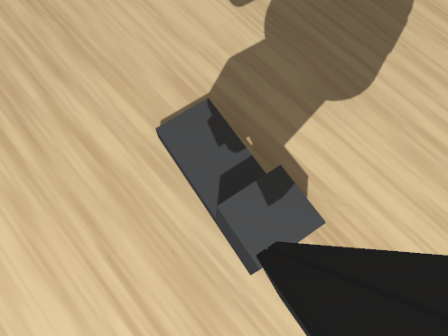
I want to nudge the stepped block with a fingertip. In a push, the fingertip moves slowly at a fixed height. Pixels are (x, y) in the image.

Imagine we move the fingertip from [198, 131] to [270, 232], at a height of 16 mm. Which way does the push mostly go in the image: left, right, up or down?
down

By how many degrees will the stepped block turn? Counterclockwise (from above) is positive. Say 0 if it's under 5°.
0
